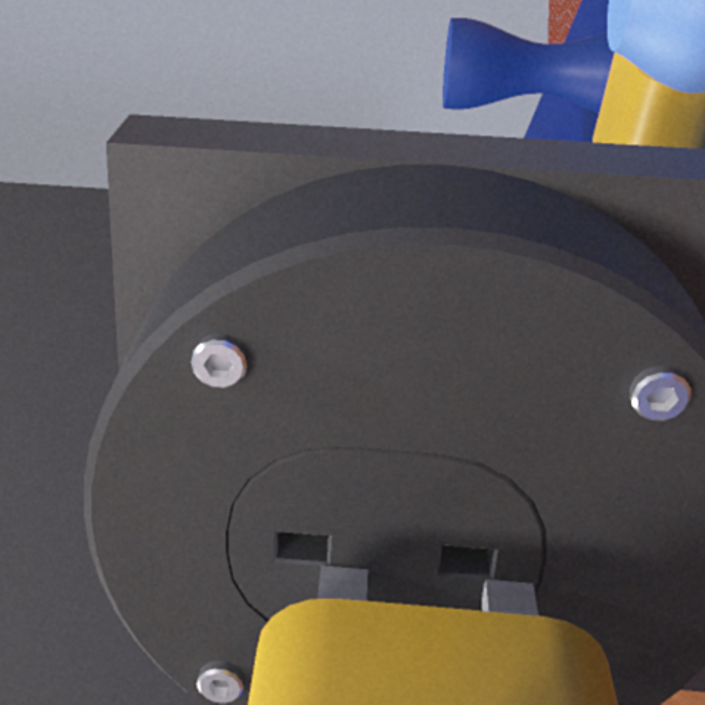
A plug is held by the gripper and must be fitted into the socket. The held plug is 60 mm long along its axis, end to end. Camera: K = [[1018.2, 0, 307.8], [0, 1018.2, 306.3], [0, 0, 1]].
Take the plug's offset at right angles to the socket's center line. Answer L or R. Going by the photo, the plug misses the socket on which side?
R
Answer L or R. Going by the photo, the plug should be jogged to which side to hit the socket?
L
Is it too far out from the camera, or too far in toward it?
Too far out from the camera, 4.4 mm.
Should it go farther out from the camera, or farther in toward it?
Farther in toward the camera, 4.4 mm.
